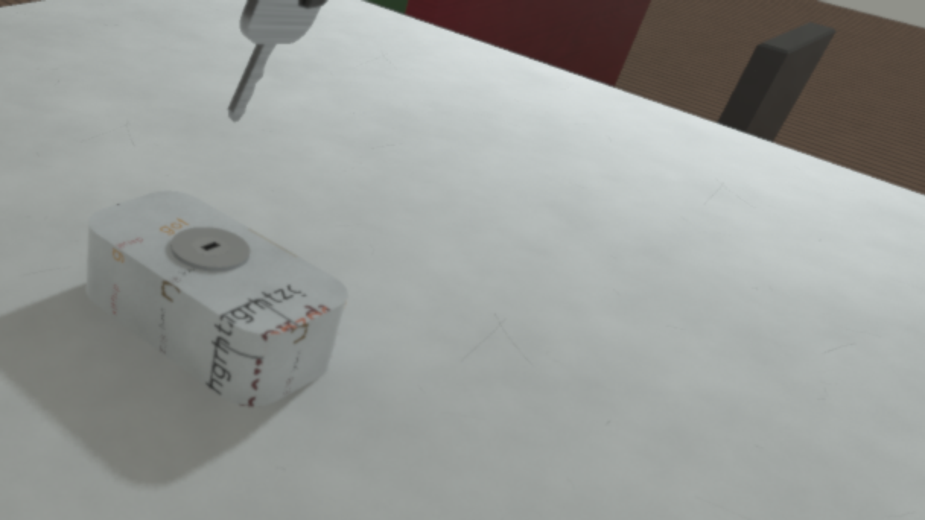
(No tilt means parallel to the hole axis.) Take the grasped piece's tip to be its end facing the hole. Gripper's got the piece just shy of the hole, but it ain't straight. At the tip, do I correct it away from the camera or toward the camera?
Toward
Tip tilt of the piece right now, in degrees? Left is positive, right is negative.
+16°
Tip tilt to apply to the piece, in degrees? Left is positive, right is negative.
-16°
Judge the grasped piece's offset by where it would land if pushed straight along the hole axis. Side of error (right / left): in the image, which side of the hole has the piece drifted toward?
Right
